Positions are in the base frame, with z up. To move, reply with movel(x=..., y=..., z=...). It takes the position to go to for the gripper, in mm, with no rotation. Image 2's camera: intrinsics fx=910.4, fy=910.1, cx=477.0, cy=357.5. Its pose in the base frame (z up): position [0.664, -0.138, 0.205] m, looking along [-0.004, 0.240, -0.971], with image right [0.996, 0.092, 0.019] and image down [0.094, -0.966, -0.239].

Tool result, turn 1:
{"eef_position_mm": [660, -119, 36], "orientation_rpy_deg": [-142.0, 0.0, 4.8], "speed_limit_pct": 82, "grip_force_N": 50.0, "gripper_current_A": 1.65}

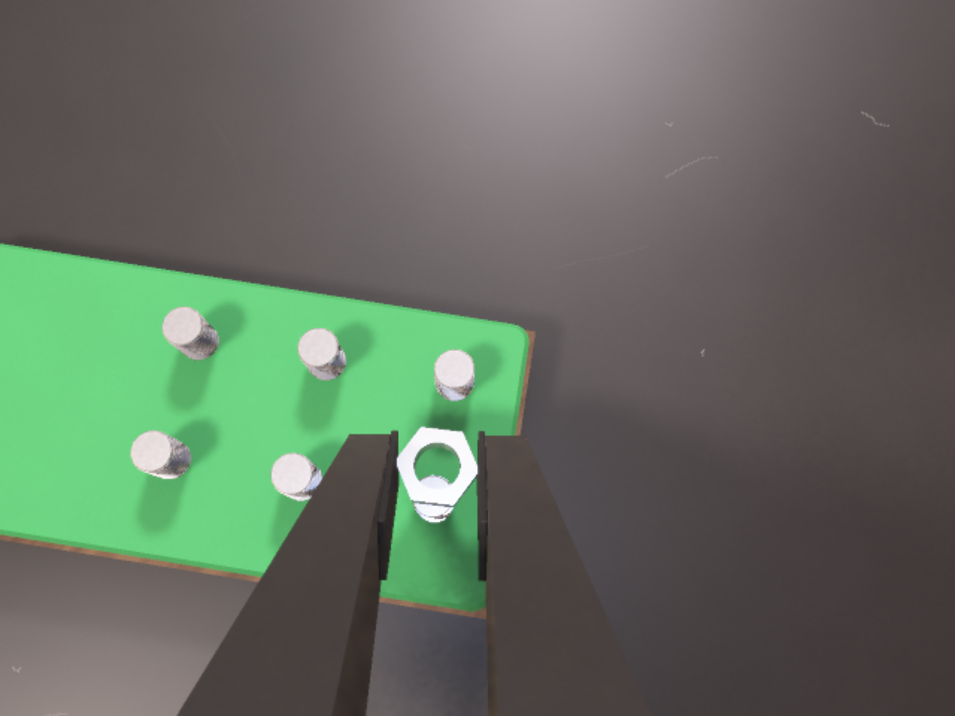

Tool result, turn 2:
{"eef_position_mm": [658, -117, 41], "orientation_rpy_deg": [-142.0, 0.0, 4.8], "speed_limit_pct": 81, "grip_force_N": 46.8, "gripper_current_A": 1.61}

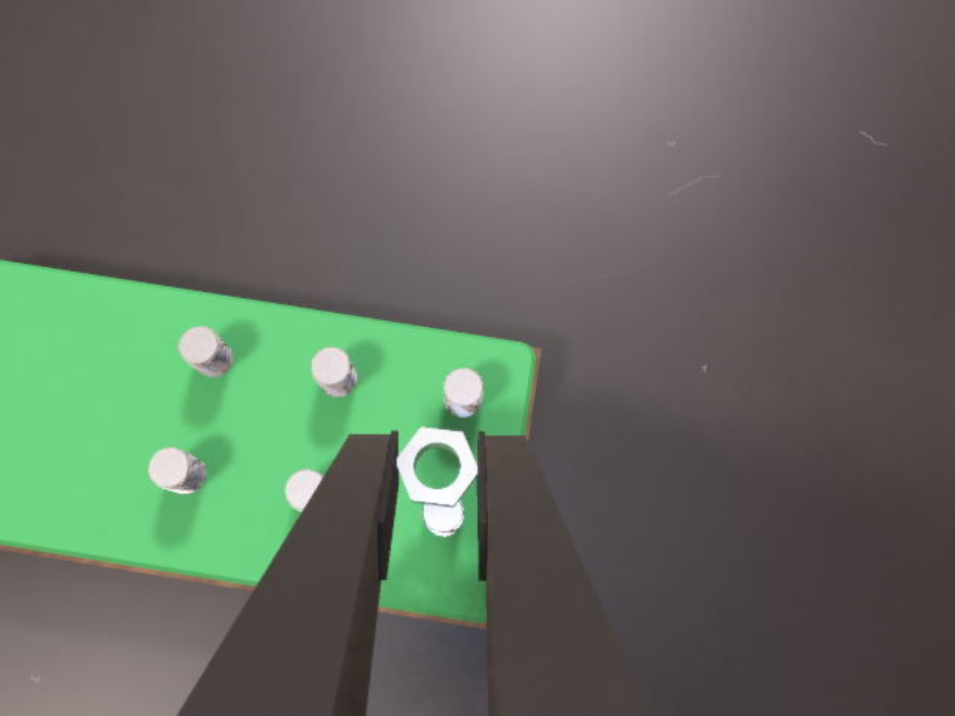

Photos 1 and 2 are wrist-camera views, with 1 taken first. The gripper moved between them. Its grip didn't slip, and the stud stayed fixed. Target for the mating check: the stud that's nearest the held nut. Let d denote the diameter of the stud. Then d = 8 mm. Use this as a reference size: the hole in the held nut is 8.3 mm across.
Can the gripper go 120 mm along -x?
movel(x=538, y=-117, z=41)
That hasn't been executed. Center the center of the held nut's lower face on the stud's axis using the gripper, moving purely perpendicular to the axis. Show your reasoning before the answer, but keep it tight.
Now at [658, -117, 41]
Move by [1, -7, 0]
x: 658 + 1 = 659
y: -117 - 7 = -124
z: 41 + 0 = 41
=> movel(x=659, y=-124, z=41)
